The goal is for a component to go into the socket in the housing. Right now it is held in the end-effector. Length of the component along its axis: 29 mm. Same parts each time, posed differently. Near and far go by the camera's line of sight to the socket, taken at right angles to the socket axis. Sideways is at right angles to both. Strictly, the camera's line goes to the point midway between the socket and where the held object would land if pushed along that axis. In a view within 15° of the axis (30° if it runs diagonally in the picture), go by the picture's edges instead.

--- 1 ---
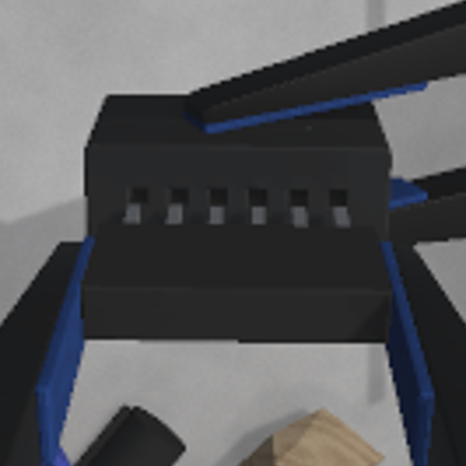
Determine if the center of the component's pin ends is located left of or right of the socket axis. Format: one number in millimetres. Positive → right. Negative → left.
0
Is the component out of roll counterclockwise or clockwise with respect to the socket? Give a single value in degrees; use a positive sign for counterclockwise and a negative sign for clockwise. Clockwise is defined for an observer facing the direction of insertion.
0
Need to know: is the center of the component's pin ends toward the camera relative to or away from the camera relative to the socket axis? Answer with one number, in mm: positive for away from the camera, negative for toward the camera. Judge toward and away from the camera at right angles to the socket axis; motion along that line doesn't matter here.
0
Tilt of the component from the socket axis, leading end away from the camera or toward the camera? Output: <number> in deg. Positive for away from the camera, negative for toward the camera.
0
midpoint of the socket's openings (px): [237, 198]
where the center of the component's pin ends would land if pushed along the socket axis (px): [237, 198]
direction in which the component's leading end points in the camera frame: [0.03, -0.32, 0.95]

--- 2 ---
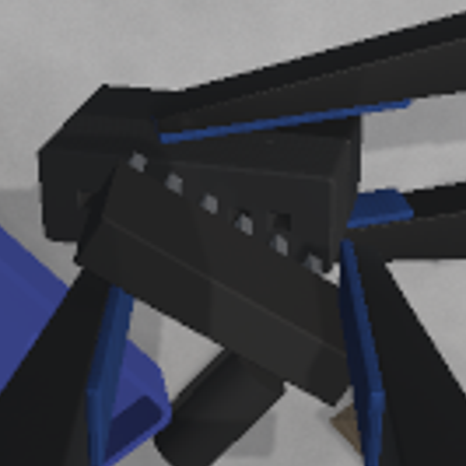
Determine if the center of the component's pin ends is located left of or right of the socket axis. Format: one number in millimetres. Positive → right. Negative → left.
5
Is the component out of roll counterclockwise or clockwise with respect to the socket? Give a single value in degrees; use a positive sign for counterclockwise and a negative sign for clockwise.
-31
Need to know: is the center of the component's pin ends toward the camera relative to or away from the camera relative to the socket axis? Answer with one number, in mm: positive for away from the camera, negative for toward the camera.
-5
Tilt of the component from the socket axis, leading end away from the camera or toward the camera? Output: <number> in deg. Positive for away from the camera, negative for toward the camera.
11
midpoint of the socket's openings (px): [181, 212]
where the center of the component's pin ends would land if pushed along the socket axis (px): [230, 203]
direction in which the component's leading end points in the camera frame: [0.03, -0.32, 0.95]

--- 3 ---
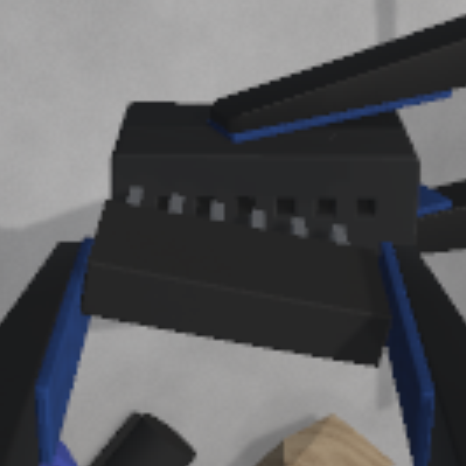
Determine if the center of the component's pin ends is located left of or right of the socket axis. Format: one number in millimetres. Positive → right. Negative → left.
-4
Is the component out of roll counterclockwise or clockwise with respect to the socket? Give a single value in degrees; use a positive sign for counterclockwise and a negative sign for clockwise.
-11
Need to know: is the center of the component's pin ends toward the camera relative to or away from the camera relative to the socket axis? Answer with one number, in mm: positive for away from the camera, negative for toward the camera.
-1
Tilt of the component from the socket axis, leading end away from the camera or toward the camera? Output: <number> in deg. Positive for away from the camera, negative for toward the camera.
0
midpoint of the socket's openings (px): [265, 207]
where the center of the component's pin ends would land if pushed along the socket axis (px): [237, 202]
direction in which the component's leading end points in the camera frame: [0.03, -0.32, 0.95]

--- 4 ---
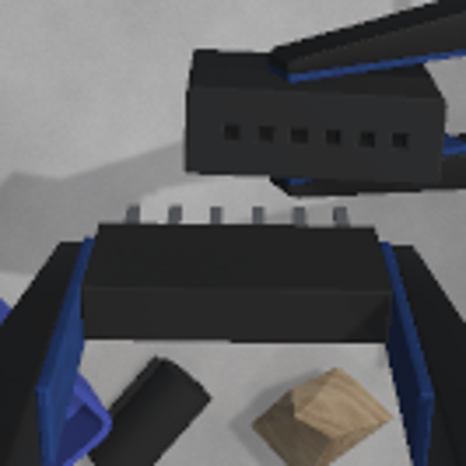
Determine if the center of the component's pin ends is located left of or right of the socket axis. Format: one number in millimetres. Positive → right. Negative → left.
-11
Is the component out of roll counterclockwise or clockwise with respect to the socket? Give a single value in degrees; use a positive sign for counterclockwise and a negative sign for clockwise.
2
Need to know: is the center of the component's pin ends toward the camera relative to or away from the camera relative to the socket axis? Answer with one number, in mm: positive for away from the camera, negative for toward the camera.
-2
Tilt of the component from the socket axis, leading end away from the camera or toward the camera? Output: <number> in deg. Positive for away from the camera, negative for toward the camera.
0
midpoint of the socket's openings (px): [315, 137]
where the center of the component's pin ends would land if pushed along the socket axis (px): [238, 132]
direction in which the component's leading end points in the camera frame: [0.03, -0.32, 0.95]

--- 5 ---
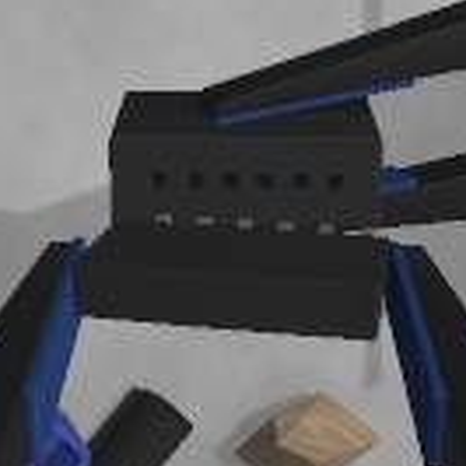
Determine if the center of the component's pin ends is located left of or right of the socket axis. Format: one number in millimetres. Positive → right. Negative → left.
3
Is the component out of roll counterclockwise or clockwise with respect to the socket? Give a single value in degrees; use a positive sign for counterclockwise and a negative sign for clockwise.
0
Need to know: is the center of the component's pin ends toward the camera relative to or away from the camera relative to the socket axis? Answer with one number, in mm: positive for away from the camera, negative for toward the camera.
-3
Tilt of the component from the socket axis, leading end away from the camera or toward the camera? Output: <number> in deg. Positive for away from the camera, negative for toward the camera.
7
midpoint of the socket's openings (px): [245, 182]
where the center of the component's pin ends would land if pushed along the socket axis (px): [262, 165]
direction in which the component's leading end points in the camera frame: [0.20, -0.20, 0.96]

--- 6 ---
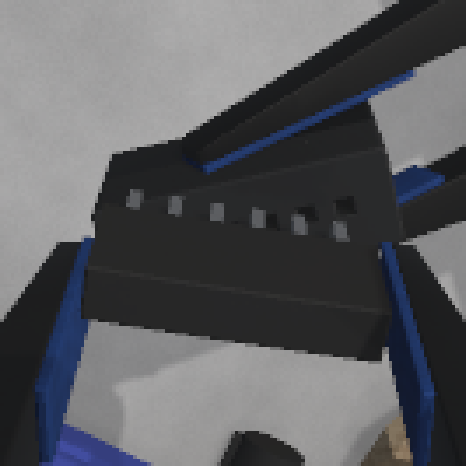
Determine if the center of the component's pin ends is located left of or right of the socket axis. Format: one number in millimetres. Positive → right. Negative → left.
-1
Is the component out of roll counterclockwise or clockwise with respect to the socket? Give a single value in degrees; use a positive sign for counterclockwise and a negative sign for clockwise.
-23
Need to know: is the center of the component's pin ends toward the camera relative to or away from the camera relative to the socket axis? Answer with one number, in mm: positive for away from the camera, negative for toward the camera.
-4
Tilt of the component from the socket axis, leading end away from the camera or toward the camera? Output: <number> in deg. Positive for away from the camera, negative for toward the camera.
0
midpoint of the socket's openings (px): [248, 229]
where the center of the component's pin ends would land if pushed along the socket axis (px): [237, 196]
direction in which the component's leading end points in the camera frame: [0.03, -0.32, 0.95]

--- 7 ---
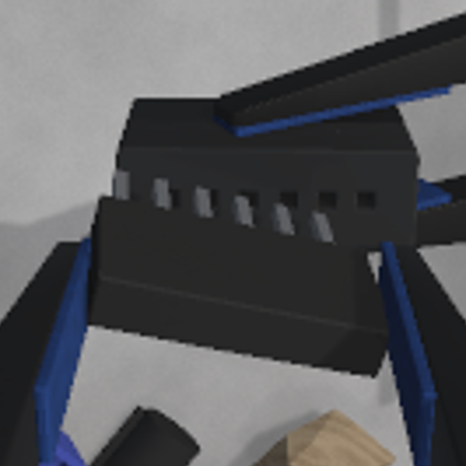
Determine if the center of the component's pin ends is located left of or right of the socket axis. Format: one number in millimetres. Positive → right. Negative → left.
-6
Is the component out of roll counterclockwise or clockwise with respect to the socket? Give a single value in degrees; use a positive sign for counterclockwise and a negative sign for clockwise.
-15
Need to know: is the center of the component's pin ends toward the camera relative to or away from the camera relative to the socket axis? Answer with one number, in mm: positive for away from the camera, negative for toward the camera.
-3
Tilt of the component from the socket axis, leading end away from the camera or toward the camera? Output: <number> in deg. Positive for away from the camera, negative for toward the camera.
-7
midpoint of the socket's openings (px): [267, 200]
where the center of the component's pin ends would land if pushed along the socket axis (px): [221, 178]
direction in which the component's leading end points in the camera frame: [-0.07, -0.43, 0.90]

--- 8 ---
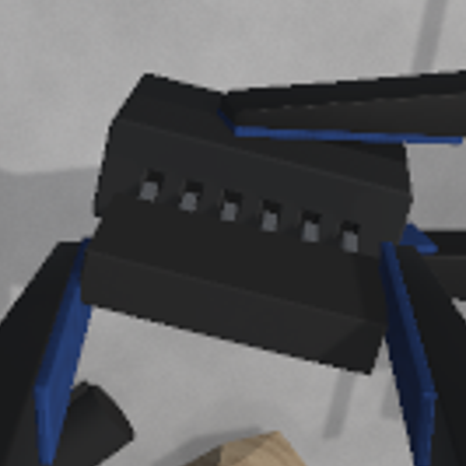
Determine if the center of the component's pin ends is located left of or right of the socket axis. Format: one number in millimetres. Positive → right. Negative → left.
0
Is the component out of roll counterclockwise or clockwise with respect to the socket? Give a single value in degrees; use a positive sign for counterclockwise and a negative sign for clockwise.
0
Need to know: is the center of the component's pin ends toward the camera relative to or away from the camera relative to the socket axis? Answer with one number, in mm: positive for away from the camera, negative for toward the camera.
0
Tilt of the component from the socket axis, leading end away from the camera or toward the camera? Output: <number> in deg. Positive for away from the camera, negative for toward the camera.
0
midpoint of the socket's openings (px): [250, 206]
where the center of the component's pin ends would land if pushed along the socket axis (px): [251, 206]
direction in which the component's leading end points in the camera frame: [0.11, -0.30, 0.95]
